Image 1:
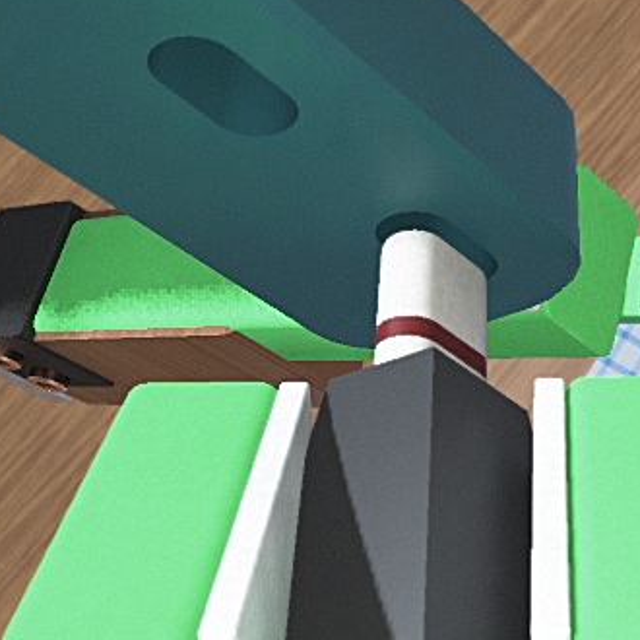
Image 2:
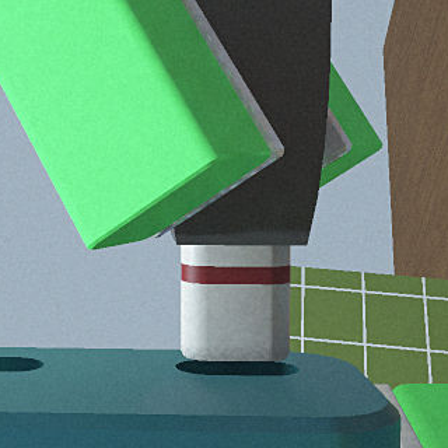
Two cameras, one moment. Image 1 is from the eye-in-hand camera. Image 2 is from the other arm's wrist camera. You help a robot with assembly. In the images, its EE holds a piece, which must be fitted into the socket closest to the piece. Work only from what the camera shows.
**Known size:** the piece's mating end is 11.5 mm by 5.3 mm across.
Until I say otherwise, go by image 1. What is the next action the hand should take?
It's lined up and straight, so guide it straight in.
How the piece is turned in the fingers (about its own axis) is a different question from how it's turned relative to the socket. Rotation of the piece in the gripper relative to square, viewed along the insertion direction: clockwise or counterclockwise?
Counterclockwise
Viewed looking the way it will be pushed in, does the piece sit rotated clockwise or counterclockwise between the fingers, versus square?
counterclockwise
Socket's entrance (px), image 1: (437, 250)
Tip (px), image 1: (435, 261)
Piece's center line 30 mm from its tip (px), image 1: (421, 618)
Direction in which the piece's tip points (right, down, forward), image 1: [0.01, -0.78, 0.63]
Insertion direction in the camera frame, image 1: [0.00, -0.78, 0.62]
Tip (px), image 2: (235, 355)
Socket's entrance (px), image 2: (237, 367)
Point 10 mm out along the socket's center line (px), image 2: (238, 274)
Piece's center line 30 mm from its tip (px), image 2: (237, 74)
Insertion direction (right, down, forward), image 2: [-0.01, 1.00, 0.03]
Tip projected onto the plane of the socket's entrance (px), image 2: (234, 367)
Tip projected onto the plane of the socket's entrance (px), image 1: (436, 249)
